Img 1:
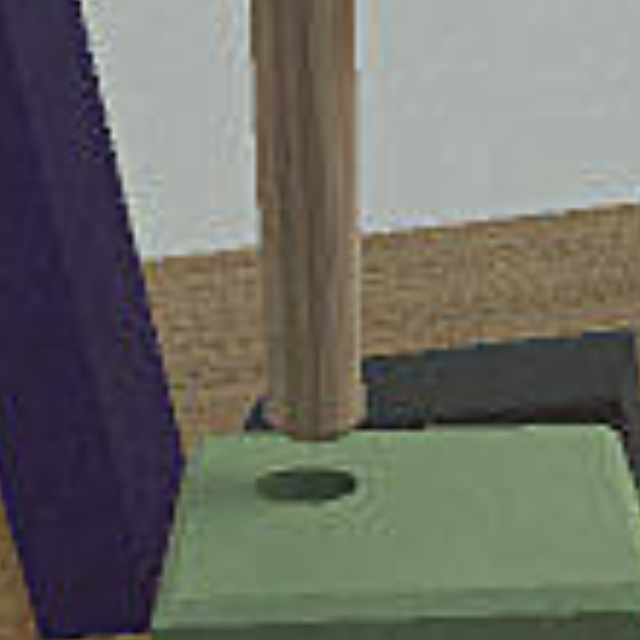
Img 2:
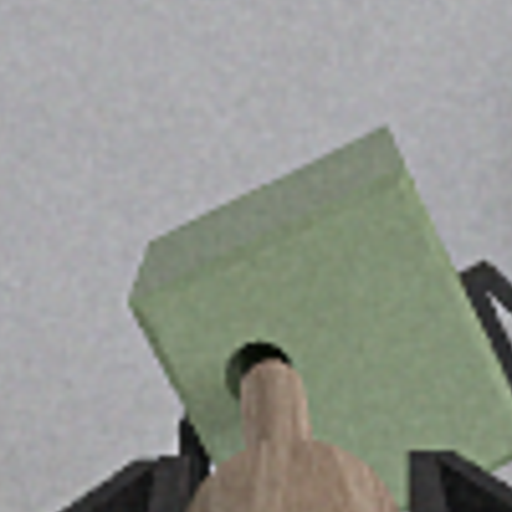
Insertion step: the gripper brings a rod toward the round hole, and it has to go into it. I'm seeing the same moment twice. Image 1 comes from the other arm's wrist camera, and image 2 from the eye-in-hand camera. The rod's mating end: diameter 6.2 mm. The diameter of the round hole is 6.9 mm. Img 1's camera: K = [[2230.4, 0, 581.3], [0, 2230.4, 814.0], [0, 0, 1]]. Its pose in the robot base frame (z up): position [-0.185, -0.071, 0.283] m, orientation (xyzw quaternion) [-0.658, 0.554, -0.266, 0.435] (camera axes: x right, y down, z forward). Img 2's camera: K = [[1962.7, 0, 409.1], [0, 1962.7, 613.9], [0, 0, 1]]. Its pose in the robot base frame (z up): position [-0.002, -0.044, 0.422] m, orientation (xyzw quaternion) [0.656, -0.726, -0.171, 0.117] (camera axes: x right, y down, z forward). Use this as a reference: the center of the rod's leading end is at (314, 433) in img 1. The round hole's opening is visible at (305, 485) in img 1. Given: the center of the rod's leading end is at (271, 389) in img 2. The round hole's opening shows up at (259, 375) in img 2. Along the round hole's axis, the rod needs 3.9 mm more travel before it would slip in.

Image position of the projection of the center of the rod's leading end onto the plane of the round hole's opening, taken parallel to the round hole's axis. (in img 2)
(272, 379)
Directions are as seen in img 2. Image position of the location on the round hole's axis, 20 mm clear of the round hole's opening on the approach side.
(257, 427)
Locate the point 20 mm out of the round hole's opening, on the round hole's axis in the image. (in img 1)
(284, 178)
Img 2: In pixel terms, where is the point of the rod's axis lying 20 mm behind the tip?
(279, 444)
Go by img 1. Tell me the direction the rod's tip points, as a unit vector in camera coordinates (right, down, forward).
[-0.03, 0.87, 0.49]
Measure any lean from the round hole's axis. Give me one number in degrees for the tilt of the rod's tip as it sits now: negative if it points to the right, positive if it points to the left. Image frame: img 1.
+1.8°
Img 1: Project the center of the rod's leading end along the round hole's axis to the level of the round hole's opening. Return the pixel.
(318, 490)
